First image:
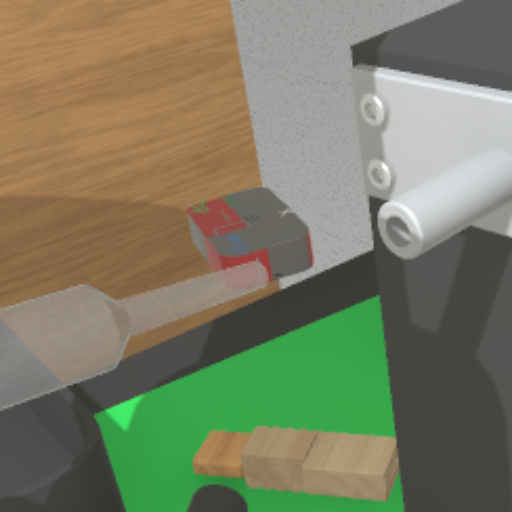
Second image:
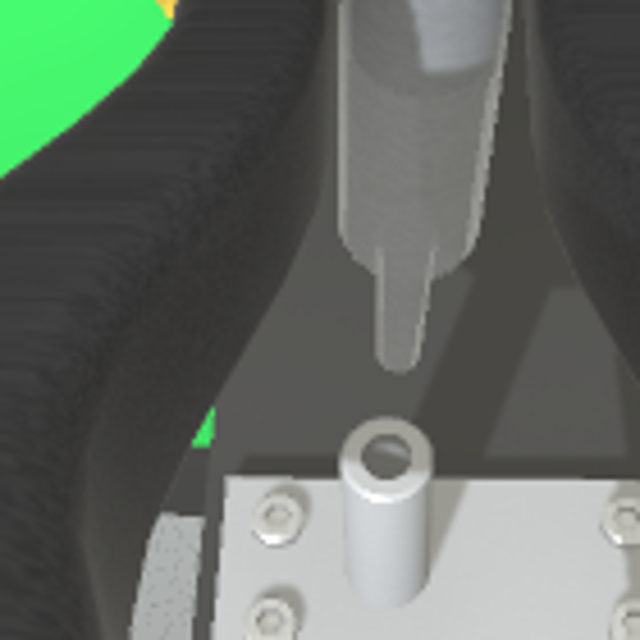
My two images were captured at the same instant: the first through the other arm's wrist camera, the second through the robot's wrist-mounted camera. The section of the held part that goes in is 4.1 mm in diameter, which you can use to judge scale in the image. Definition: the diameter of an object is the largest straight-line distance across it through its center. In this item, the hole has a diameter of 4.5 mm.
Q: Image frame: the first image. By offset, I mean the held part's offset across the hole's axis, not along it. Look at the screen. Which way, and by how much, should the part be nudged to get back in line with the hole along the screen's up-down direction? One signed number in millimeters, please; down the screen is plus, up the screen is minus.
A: +3.7 mm

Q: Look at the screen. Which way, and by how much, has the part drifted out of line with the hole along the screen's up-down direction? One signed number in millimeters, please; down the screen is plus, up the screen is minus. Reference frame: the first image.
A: -3.7 mm

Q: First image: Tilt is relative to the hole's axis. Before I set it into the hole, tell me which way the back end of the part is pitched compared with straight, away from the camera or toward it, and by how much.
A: Toward the camera by 3°

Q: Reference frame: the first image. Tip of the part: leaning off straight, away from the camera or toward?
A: Away

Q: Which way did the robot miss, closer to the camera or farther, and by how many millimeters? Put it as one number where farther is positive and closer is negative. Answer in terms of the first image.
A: -1.1 mm

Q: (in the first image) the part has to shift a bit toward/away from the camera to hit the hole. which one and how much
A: away, 1.1 mm

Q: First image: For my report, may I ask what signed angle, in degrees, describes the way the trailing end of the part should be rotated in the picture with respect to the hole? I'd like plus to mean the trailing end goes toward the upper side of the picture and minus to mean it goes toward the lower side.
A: -8°

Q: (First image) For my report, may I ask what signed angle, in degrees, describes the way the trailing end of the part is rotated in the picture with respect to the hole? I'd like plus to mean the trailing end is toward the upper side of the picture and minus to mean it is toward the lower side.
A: +8°
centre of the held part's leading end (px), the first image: x=259, y=273
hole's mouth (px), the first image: x=398, y=231
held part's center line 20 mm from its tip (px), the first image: x=113, y=322
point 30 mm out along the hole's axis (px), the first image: x=224, y=329
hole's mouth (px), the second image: x=386, y=456
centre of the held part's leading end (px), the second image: x=398, y=352
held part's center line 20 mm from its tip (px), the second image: x=407, y=231
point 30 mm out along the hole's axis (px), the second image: x=384, y=257
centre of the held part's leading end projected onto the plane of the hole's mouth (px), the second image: x=398, y=496
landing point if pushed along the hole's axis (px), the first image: x=389, y=204

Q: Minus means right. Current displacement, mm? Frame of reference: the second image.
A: -1.0 mm
